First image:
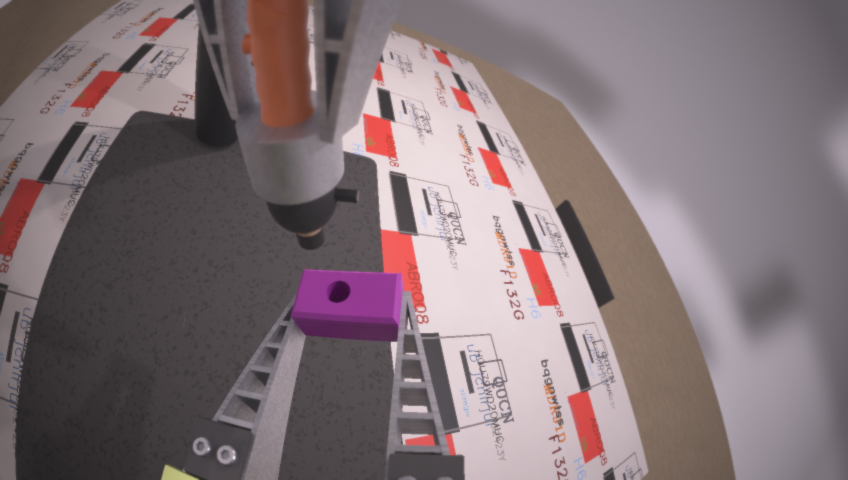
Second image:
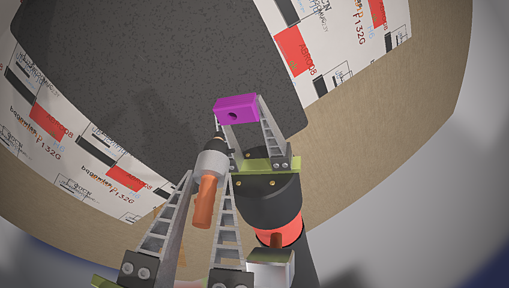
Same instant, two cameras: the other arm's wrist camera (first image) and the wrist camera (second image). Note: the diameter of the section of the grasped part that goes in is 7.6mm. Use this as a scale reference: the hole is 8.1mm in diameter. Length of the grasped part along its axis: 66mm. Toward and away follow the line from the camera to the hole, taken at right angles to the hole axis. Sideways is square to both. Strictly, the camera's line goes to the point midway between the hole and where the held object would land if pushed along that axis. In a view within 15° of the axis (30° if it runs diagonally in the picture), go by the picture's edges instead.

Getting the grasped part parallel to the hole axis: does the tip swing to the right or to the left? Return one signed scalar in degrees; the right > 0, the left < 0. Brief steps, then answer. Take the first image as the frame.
Tip at (311, 239)
50 mm back along its center line: (280, 51)
If it were straight, that would be at (251, 54)
The difference has a component of 29.2 px to the right
At about 5.76 px/mm, that's 29.2 / 5.76 = 5.1 mm
Its tail end leans asin(5.1 / 50) = 6° that way, so its tip points to the left
Answer: +6
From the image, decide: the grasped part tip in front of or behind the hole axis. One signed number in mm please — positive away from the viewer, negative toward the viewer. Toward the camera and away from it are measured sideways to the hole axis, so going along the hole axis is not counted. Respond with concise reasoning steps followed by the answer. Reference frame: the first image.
The first image: tip at (311, 239), hole at (338, 291)
The second image: tip at (219, 134), hole at (232, 116)
Let g be the gap along the axis, d the offset away from the first image's camera, and s the offset to the right in the first image
s ≈ -1.2 mm
In the first image it looks 15.4 mm out along the axis: 0.55 g + 0.83 d + 0.01 s = 15.4
In the second image it looks 15.1 mm out along the axis: 0.69 g - 0.29 d - 0.66 s = 15.1
Solving: g = 22.3 mm, d = 3.8 mm
Answer: +3.8
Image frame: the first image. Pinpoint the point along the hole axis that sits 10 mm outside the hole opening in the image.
(330, 273)
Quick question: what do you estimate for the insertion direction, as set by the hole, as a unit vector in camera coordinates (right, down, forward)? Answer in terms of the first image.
[-0.01, 0.65, 0.76]
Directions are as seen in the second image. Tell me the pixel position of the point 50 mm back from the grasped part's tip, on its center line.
(205, 198)
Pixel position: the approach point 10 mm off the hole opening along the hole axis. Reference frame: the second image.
(228, 125)
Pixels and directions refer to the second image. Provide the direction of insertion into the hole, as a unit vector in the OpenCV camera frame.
[0.14, -0.73, 0.67]
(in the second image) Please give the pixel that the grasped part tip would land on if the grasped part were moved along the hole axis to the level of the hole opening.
(227, 114)
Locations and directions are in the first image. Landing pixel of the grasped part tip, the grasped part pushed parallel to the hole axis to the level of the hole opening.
(330, 284)
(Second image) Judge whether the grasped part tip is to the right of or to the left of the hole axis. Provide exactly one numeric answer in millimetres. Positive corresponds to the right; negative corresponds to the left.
-3.9
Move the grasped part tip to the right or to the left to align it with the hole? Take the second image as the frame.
right
